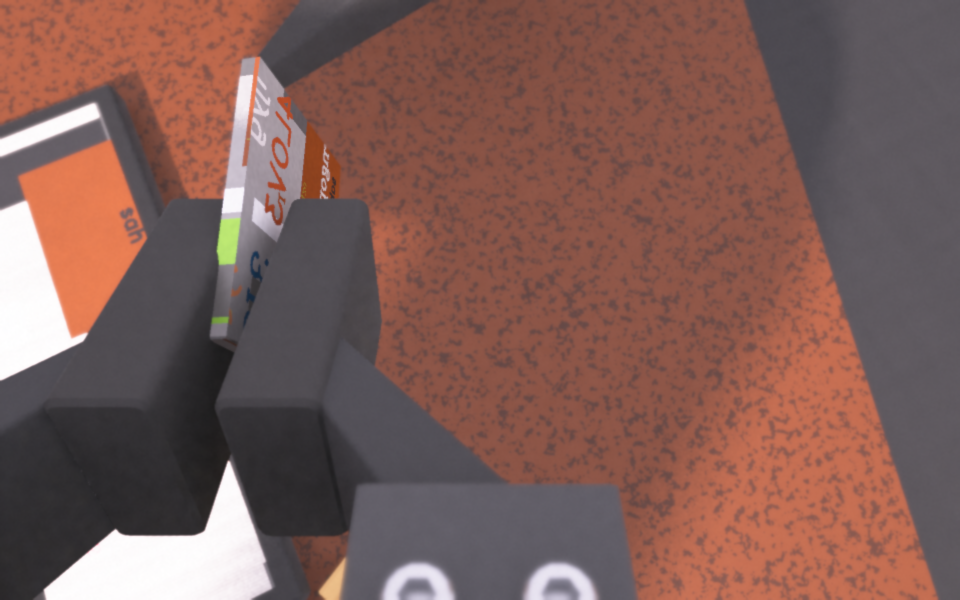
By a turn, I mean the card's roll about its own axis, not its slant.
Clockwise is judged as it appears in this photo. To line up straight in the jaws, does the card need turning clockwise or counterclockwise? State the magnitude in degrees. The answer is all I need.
clockwise, 11 deg
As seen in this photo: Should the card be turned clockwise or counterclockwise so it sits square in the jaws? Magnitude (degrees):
clockwise, 11 deg
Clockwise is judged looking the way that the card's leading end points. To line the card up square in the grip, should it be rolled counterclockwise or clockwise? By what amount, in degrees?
clockwise, 11 deg
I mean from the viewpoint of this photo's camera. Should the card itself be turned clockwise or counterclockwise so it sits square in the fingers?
clockwise
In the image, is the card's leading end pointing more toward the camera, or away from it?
away
